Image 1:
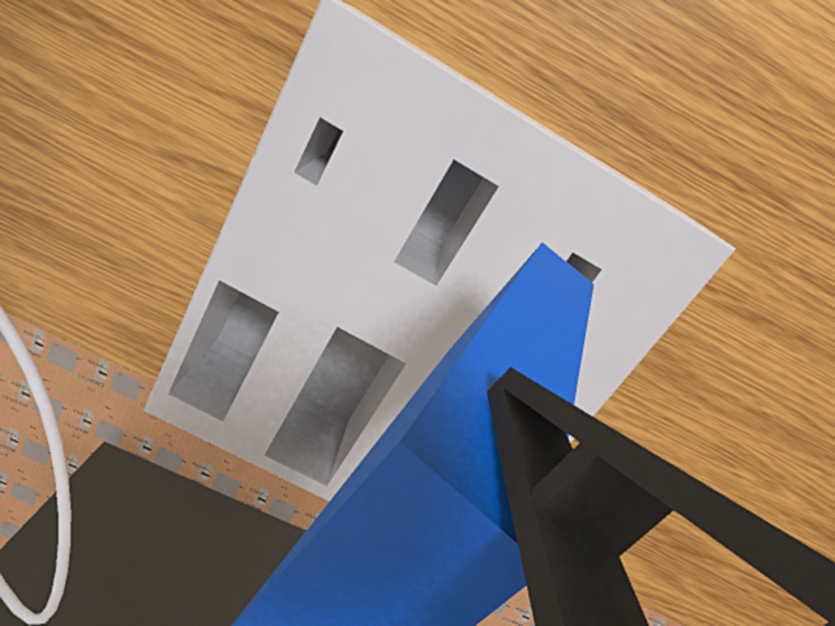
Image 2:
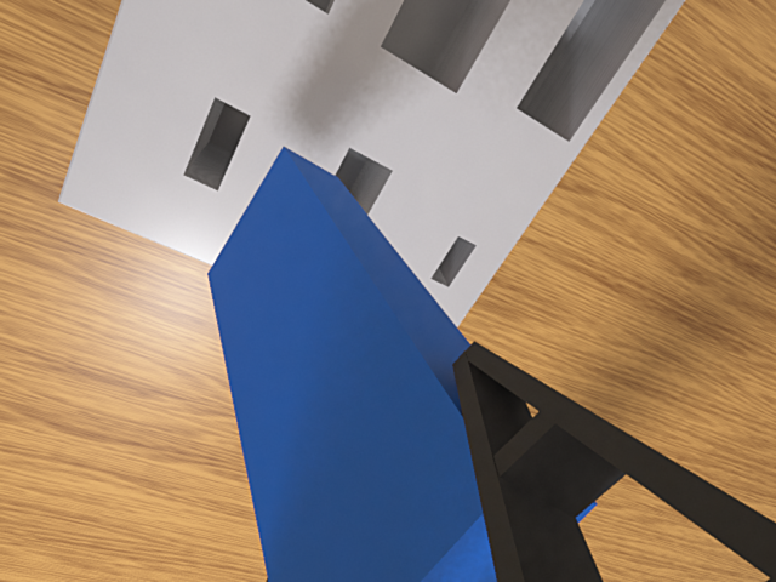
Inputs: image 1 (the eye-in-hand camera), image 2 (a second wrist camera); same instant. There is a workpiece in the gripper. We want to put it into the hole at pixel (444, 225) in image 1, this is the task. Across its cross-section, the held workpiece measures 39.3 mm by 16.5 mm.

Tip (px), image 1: (517, 319)
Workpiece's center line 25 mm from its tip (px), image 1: (499, 351)
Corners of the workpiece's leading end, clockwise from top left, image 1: (542, 241), (594, 284), (494, 388), (449, 349)
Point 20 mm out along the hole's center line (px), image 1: (442, 242)
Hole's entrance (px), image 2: (344, 208)
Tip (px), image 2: (272, 225)
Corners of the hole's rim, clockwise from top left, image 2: (349, 147), (392, 170), (340, 264), (298, 245)
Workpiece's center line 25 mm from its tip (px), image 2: (293, 273)
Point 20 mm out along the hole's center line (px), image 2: (347, 229)
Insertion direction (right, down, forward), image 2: [-0.12, -0.47, 0.88]
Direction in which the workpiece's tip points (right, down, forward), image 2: [-0.36, -0.53, 0.77]
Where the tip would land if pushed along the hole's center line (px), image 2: (281, 176)
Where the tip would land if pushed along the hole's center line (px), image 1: (506, 263)
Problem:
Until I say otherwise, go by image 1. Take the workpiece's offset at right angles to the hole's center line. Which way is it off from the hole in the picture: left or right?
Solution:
Right
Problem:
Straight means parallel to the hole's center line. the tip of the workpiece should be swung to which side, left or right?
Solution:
left
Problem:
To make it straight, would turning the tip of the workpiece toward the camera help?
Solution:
Yes
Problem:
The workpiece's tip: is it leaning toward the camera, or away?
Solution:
away
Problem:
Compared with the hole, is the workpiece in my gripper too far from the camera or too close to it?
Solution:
It's too far from the camera.
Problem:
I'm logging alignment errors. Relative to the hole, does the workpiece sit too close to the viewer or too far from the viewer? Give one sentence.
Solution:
It sits too far from the viewer.
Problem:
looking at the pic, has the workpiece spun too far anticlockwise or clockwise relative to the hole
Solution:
clockwise
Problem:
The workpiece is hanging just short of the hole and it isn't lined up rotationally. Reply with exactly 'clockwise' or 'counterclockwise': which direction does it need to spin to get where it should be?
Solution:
counterclockwise
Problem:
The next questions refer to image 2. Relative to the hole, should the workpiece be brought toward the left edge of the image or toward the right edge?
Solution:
It should be brought toward the right edge.
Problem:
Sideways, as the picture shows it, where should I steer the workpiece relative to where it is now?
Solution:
Further right
